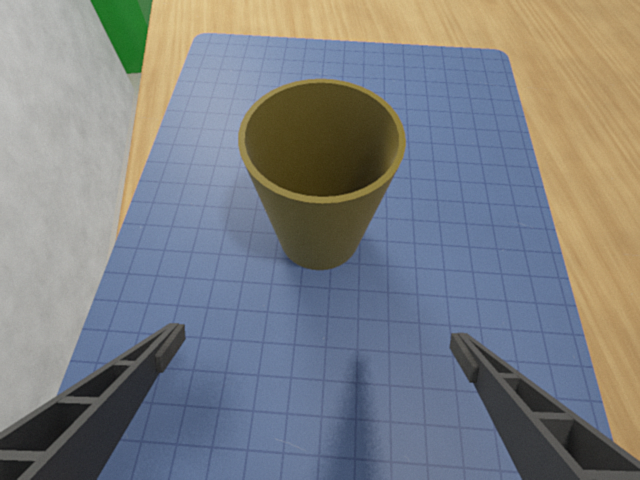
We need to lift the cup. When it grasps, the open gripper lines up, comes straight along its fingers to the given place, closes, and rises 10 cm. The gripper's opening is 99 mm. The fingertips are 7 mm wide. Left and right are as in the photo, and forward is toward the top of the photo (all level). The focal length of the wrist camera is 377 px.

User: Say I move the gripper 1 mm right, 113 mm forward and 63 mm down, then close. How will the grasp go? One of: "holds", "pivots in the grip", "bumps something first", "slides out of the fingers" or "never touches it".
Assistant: holds

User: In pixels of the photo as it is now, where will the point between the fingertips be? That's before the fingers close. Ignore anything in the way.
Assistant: (319, 191)

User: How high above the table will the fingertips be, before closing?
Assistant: 44 mm
